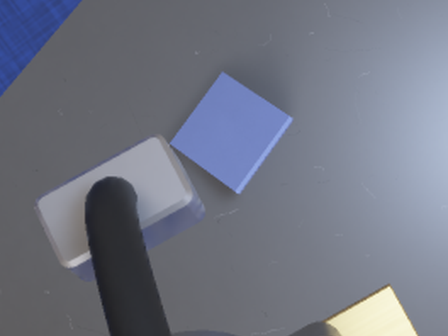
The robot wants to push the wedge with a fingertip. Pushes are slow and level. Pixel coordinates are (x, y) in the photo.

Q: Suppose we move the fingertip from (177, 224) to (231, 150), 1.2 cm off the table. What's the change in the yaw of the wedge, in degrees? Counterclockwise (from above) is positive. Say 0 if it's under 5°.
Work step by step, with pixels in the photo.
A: In the photo, it goes mostly up.
The center of mass is at (240, 139).
The push's line passes through the center of mass.
Pushing up, through the center of mass, slides it with almost no turn.
Answer: 0
